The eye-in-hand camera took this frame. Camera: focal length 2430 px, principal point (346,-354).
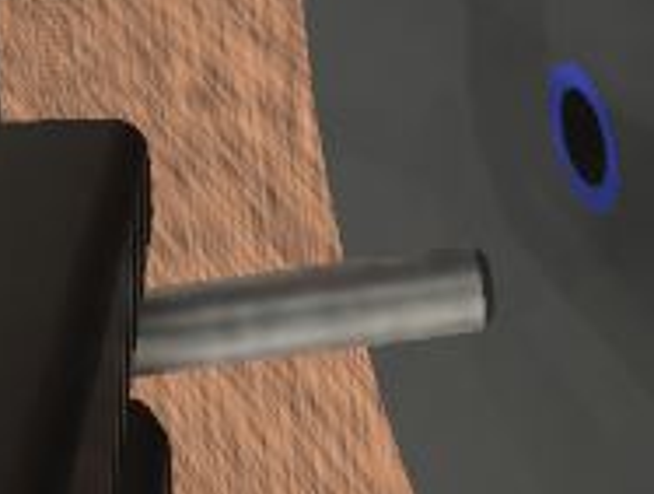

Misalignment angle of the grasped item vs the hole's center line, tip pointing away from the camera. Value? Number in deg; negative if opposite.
-13.0
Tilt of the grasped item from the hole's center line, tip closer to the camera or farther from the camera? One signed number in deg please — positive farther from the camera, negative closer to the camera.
-13.0
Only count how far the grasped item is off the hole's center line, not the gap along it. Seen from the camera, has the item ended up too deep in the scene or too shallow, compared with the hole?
Too deep
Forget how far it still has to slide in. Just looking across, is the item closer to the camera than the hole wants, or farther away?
farther away
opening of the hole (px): (583,137)
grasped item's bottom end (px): (489,285)
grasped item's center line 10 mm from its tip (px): (281,313)
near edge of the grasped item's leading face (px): (492,284)
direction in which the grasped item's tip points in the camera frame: [0.99, -0.11, 0.10]
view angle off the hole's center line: 66.9 degrees
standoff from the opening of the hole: 4.0 mm
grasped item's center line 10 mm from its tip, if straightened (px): (293,340)
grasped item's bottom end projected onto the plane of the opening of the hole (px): (564,264)
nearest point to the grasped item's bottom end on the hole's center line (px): (505,157)
